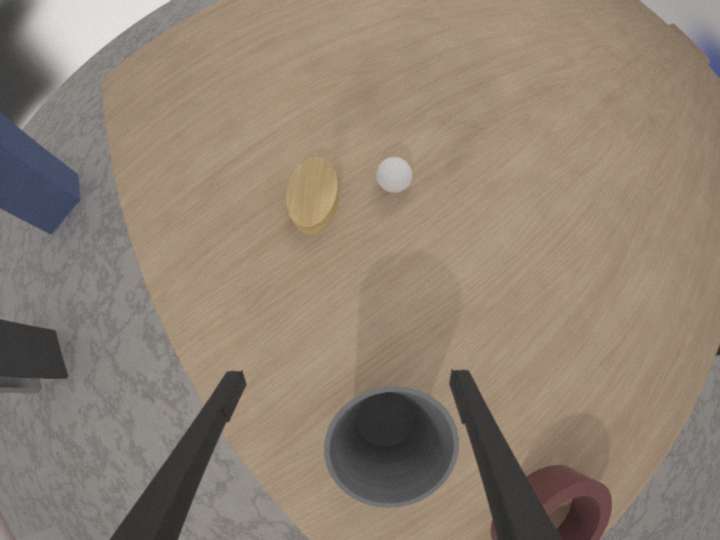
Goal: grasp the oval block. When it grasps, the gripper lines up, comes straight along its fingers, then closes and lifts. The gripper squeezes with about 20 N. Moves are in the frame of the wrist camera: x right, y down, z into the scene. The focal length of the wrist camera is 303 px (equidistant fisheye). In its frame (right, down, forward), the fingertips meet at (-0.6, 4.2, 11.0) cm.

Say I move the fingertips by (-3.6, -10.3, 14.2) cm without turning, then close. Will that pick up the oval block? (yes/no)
yes

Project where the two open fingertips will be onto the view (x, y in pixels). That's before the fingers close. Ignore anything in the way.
(265, 201) and (358, 196)

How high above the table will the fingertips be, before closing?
1.5 cm

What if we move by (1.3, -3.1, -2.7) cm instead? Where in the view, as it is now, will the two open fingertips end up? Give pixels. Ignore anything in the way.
(245, 311) and (519, 304)

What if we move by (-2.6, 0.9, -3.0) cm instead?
(154, 416) and (389, 440)

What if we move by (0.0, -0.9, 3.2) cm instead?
(266, 339) and (432, 337)

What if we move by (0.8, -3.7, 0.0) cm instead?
(259, 285) and (473, 280)
